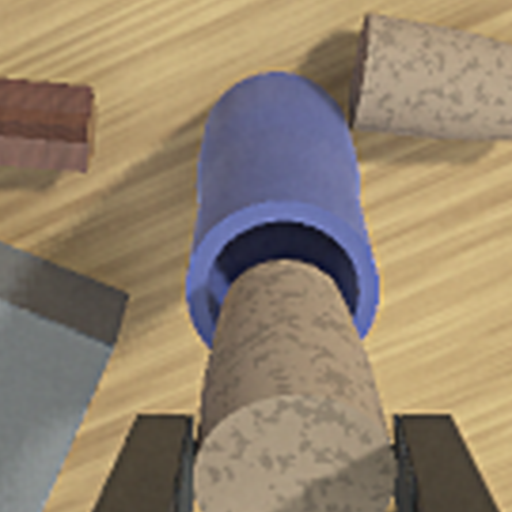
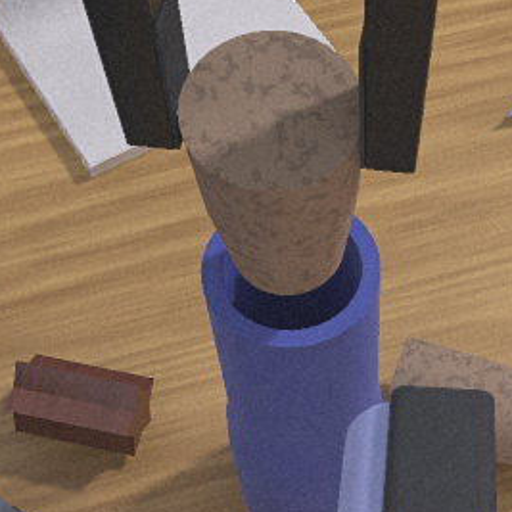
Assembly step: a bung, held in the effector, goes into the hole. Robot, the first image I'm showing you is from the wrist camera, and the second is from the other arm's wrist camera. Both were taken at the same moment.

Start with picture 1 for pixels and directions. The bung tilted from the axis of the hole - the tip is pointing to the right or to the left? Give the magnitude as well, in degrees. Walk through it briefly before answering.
Tip at [283, 315]
30 mm back along its center line: [291, 426]
If it were straight, that would be at [286, 403]
The difference has a component of 3.6 px to the right
At about 7.58 px/mm, that's 3.6 / 7.58 = 0.5 mm
Its back end leans asin(0.5 / 30) = 1° that way, so its tip points to the left
Final answer: left, 1°
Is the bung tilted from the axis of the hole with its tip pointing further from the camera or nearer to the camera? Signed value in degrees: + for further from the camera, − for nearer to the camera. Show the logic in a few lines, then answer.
Tip at [283, 315]
30 mm back along its center line: [291, 426]
If it were straight, that would be at [286, 403]
The difference has a component of 24.1 px further from the camera
At about 6.68 px/mm, that's 24.1 / 6.68 = 3.6 mm
Its back end leans asin(3.6 / 30) = 7° that way, so its tip points nearer to the camera
Final answer: -7
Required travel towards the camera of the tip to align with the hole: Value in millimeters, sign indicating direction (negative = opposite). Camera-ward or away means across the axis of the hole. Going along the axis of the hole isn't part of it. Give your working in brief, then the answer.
Picture 1: tip at [283, 315], hole at [282, 293]
Picture 2: tip at [287, 242], hole at [291, 268]
Let g be the gap along the axis, d the offset away from picture 1's camera, and s the offset to the right in picture 1
s ≈ -0.1 mm
In picture 1 it looks 3.4 mm out along the axis: 0.37 g + 0.93 d = 3.4
In picture 2 it looks 4.2 mm out along the axis: 0.53 g - 0.83 d - 0.17 s = 4.2
Solving: g = 8.4 mm, d = 0.3 mm
Final answer: 0.3
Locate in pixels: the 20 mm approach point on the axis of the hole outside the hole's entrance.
[284, 343]
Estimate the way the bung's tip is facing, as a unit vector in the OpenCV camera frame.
[-0.04, -0.51, 0.86]
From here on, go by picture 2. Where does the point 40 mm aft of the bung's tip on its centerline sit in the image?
[272, 114]
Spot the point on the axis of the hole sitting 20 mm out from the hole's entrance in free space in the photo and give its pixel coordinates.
[284, 201]
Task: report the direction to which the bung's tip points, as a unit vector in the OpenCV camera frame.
[-0.03, 0.36, 0.93]
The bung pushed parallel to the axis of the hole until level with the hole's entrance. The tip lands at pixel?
[290, 269]
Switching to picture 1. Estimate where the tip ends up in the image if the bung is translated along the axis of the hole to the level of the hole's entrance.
[282, 295]
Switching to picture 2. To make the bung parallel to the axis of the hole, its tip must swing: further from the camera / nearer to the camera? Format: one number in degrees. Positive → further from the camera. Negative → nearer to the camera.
-7
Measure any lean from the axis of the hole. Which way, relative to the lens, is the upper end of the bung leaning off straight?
Toward the lens
